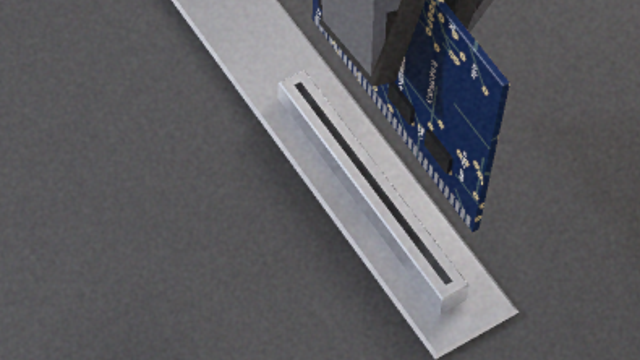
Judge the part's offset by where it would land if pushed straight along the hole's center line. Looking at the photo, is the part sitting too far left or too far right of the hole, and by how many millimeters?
Too far right, 3 mm

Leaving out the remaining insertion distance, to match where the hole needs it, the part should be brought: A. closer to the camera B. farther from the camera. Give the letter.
B

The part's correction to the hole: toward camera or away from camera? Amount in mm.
Away from camera, 4 mm.

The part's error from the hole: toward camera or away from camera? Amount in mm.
Toward camera, 4 mm.
